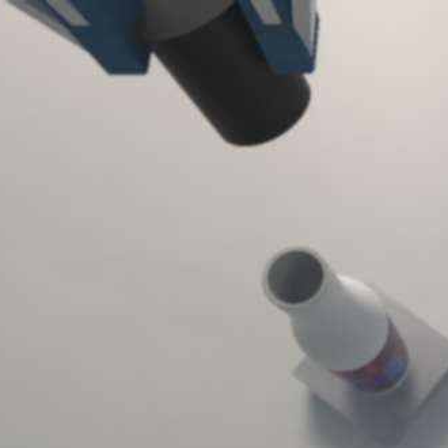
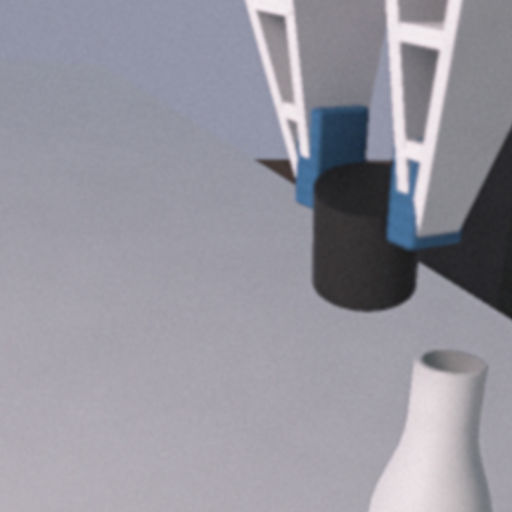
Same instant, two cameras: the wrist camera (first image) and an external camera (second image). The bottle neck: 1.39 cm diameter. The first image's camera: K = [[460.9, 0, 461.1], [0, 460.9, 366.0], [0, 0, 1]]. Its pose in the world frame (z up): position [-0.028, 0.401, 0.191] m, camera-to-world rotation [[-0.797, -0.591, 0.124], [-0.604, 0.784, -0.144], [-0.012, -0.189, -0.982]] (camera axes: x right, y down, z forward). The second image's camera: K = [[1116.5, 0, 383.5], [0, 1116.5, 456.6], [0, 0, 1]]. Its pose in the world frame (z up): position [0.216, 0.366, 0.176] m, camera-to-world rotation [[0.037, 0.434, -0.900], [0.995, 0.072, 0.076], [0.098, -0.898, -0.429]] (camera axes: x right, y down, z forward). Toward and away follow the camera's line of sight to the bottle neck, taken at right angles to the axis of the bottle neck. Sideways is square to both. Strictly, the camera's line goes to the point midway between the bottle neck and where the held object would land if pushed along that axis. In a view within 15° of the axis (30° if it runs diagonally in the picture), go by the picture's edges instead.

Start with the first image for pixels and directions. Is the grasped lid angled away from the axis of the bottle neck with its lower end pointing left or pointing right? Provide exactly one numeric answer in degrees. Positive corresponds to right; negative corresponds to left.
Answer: 2
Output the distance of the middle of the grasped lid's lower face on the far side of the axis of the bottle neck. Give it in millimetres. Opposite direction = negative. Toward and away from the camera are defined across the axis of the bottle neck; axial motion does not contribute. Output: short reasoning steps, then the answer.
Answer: The first image: lower end at (264, 109), bottle neck at (295, 276)
The second image: lower end at (364, 283), bottle neck at (451, 361)
Let g be the gap along the axis, d the offset away from the first image's camera, and s the offset to the right in the first image
s ≈ 13.6 mm
In the first image it looks 23.5 mm out along the axis: 0.49 g + 0.86 d - 0.12 s = 23.5
In the second image it looks 11.2 mm out along the axis: 0.94 g - 0.34 d + 0.05 s = 11.2
Solving: g = 18.0 mm, d = 18.9 mm
Answer: 18.9
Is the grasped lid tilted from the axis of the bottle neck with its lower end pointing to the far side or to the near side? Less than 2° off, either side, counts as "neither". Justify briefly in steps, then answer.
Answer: Lower end at (264, 109)
10 mm back along its center line: (226, 51)
If it were straight, that would be at (236, 61)
The difference has a component of 16.2 px to the far side
At about 5.62 px/mm, that's 16.2 / 5.62 = 2.9 mm
Its top leans asin(2.9 / 10) = 17° that way, so its lower end points to the near side
Answer: near side
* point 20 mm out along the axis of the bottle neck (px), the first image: (249, 228)
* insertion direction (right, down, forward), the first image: [0.01, 0.19, 0.98]
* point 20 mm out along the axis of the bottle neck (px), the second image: (465, 257)
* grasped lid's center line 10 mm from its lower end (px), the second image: (367, 230)
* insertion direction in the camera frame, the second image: [-0.10, 0.90, 0.43]
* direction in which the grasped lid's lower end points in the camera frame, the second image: [-0.06, 0.74, 0.67]
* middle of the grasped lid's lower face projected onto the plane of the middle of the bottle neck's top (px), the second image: (354, 382)
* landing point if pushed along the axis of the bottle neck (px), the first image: (301, 172)
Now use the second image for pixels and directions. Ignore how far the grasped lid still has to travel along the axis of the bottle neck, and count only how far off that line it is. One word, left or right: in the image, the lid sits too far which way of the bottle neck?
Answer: left
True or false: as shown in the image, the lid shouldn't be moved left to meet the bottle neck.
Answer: True
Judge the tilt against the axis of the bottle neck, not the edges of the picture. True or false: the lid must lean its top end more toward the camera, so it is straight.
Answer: False
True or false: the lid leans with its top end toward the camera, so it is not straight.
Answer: True
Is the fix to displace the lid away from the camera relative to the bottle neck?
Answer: Yes
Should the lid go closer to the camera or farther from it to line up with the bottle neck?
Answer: Farther
